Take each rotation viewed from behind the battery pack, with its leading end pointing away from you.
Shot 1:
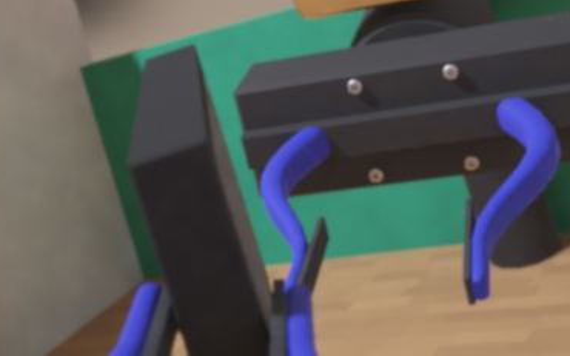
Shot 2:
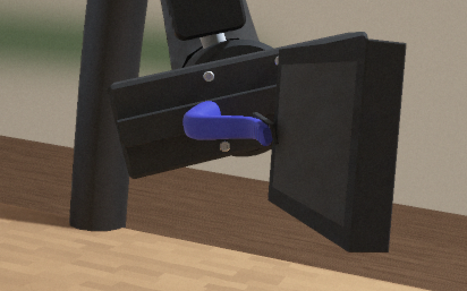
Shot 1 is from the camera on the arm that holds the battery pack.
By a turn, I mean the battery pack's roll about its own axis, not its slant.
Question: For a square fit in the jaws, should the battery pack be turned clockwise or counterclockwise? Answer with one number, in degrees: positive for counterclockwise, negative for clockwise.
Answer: -17
